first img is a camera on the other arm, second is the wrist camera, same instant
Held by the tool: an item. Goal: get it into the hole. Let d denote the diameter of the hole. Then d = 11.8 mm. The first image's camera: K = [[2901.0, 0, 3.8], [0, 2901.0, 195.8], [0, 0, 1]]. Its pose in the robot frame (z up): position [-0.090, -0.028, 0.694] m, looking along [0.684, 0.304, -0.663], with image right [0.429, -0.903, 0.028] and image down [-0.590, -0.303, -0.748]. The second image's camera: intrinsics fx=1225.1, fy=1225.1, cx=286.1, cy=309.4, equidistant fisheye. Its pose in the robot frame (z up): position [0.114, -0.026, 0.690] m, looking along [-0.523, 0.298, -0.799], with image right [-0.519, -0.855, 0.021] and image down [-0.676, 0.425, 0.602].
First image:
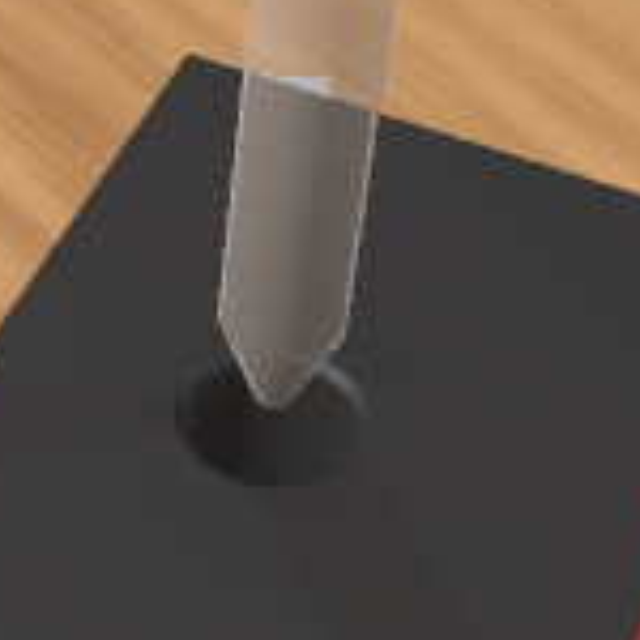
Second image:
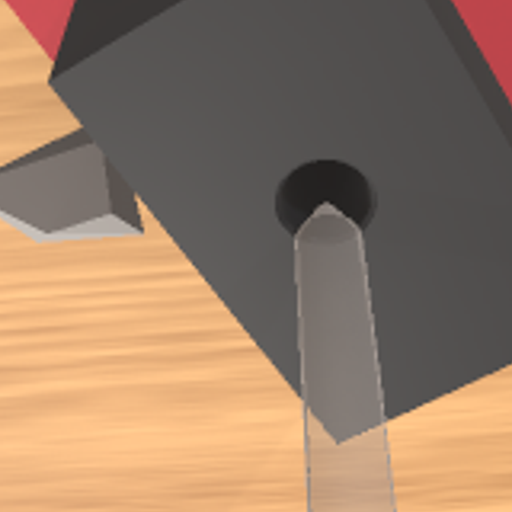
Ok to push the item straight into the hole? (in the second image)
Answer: Yes. It's lined up and straight, so push it straight in.

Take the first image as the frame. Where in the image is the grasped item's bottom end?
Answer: [272, 399]

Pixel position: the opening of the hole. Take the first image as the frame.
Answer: [273, 416]

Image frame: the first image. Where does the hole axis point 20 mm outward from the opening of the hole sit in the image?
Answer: [302, 188]

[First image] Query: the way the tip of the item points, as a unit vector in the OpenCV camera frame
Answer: [-0.03, 0.75, 0.66]

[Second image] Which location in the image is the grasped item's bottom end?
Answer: [325, 210]

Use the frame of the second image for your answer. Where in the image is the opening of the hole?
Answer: [326, 202]

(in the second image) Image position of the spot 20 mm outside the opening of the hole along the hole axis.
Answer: [334, 295]

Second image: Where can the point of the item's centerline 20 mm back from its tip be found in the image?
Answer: [334, 304]

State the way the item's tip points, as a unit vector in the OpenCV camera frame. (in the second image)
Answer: [-0.02, -0.60, 0.80]

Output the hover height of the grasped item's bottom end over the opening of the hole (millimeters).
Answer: 2 mm

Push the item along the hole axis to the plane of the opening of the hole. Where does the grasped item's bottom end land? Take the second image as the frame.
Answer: [325, 203]

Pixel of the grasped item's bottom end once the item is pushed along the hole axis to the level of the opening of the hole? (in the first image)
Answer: [270, 416]
